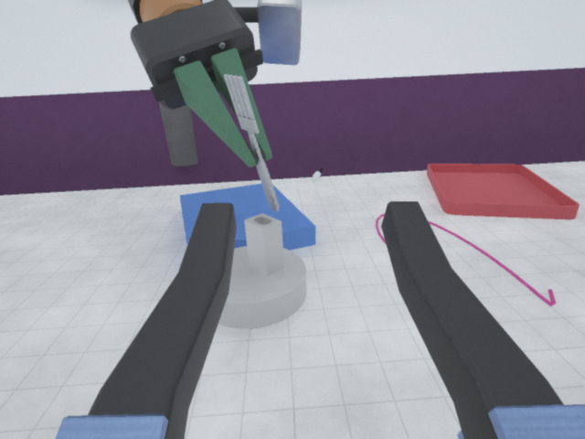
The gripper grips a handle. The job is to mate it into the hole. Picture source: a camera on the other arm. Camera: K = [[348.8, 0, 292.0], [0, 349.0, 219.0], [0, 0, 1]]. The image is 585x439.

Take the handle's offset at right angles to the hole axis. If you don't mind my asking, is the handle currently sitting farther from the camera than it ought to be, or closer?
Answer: farther
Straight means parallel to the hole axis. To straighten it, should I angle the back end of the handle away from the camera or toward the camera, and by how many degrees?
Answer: Away from the camera, 15.3 degrees
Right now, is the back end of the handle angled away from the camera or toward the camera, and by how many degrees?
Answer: Toward the camera, 15.3 degrees
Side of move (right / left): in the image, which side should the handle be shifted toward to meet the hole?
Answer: Left
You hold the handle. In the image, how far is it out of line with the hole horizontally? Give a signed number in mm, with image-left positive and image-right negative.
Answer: -10.8 mm
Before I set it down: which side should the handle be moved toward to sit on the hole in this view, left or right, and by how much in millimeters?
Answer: Left, 10.8 millimeters
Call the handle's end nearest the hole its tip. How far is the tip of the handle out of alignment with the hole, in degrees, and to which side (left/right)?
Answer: 11.2 degrees, right
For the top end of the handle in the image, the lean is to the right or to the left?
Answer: left
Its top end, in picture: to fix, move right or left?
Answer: right
